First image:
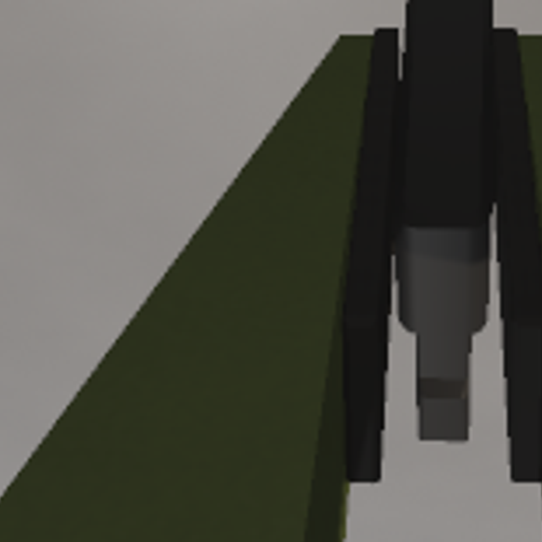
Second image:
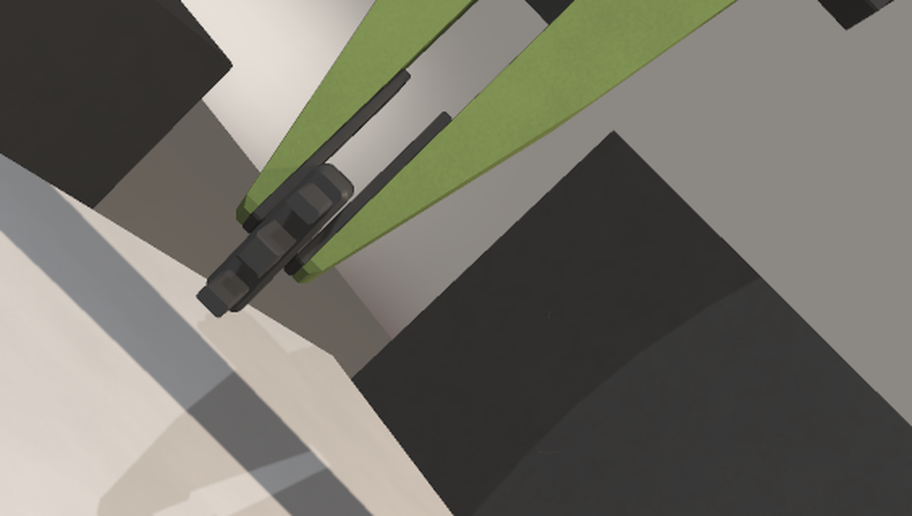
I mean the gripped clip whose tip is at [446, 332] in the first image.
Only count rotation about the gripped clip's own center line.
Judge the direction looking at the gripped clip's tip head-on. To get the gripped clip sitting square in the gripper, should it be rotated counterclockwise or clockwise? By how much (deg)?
Clockwise, 2 deg

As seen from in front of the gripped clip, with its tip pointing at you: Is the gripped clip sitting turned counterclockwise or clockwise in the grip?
Counterclockwise

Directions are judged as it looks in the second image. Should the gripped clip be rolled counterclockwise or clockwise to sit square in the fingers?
Clockwise

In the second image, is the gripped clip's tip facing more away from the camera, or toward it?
Toward
